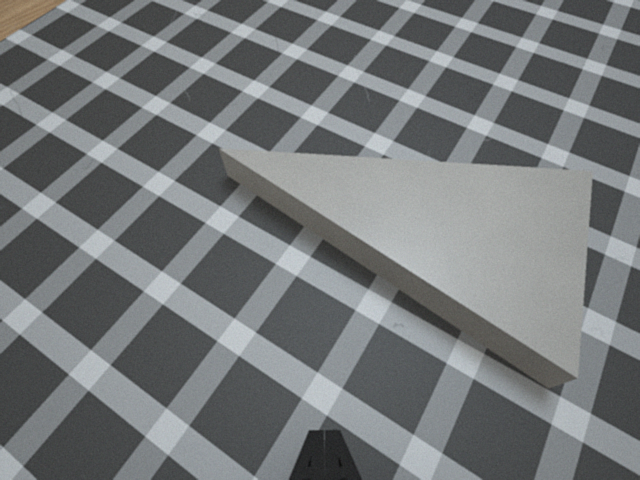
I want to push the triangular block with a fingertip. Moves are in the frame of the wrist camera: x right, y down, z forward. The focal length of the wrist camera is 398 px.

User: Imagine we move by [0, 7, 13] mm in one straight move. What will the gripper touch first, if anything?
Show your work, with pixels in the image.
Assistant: Path of the gripper's tip: [324, 439] to [324, 442]
Height above the table: 9 mm to -7 mm
After 7 mm, a finger hits the table at [325, 449].
Answer: The table

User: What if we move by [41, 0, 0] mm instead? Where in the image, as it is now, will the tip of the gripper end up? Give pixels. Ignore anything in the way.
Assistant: [474, 439]
